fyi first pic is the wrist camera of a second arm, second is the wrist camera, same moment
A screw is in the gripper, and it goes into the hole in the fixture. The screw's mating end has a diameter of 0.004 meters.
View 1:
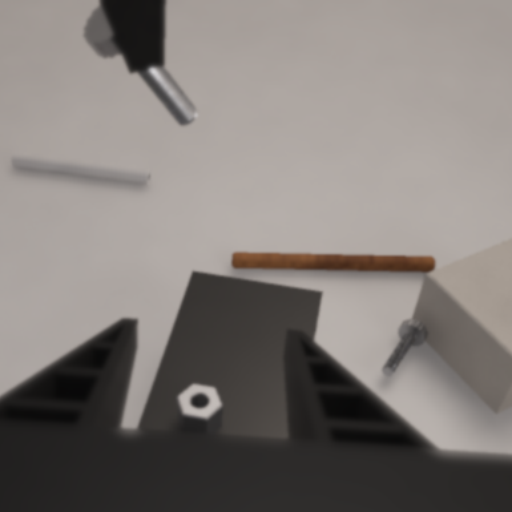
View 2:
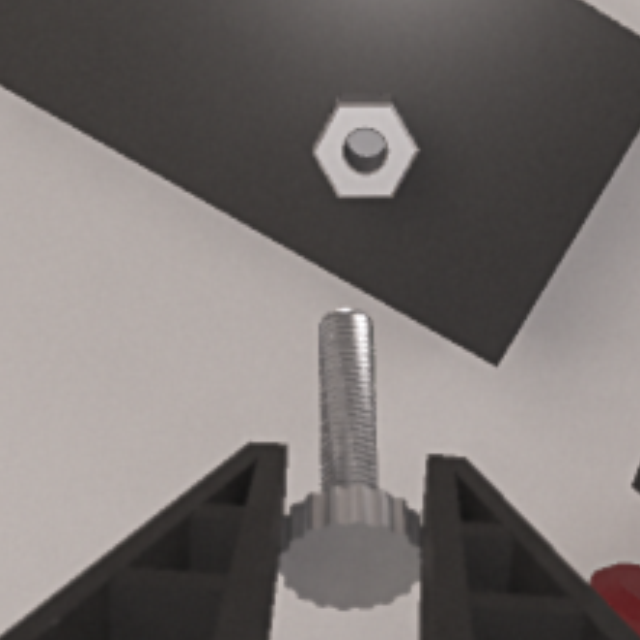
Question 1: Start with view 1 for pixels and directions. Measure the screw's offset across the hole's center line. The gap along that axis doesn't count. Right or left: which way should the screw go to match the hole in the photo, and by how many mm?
Right, 1.3 mm
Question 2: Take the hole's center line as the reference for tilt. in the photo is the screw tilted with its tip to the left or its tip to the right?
right
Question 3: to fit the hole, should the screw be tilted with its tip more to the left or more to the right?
left
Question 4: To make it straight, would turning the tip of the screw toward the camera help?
Yes
